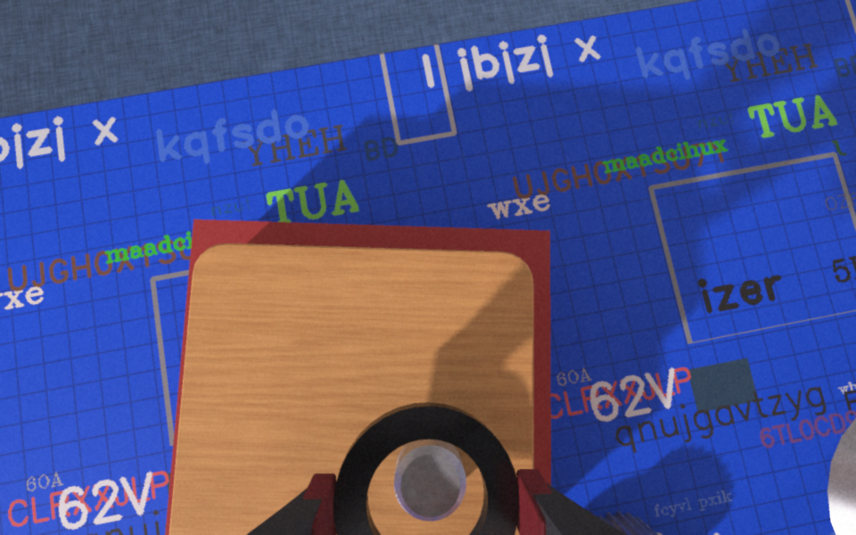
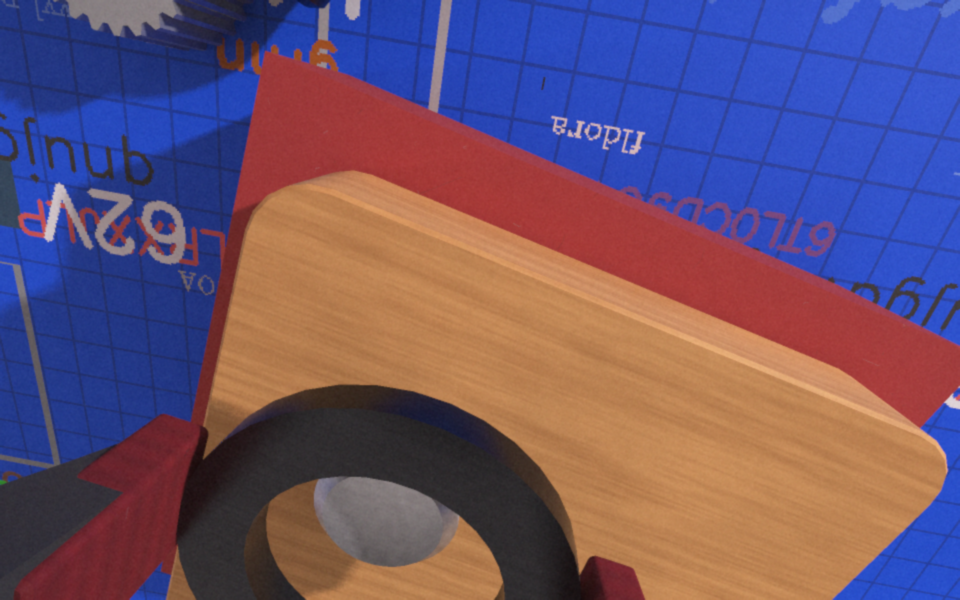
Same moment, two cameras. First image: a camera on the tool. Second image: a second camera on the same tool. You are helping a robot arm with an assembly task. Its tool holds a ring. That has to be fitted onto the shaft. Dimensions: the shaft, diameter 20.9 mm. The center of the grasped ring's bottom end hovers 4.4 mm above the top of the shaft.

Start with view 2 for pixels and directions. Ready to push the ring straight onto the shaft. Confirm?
No. Tilt the ring's rear end 2.4° to the right, pivoting on its leading end. Then push it straight on.
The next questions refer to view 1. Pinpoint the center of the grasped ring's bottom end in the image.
(426, 493)
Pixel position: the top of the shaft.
(430, 485)
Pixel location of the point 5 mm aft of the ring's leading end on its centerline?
(427, 502)
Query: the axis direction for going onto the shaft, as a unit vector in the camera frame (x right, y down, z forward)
[-0.01, 0.11, 0.99]
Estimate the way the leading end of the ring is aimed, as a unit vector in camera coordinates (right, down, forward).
[-0.06, 0.10, 0.99]
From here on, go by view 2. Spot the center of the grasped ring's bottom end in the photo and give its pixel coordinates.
(383, 549)
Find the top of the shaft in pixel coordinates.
(382, 522)
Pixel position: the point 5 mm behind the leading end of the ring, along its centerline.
(371, 584)
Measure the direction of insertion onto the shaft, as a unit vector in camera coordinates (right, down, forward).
[0.08, -0.36, 0.93]
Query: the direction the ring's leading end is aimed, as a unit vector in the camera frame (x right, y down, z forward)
[0.11, -0.34, 0.93]
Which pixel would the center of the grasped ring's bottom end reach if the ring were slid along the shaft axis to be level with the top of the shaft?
(391, 522)
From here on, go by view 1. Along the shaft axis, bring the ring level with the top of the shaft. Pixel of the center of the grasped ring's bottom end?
(425, 487)
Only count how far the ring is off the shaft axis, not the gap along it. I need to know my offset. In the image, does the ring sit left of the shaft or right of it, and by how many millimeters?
Left of it, 1.3 mm
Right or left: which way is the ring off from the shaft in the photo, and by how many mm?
Left, 1.3 mm
